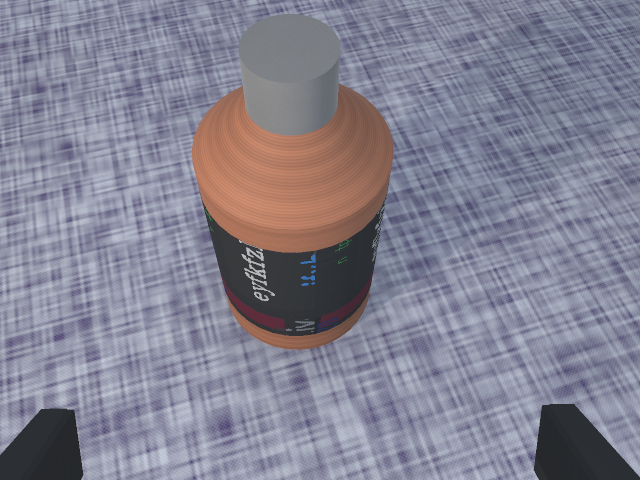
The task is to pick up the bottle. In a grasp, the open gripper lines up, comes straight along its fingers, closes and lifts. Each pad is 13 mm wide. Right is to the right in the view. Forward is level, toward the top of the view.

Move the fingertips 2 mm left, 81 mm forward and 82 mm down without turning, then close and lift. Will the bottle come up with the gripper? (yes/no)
no
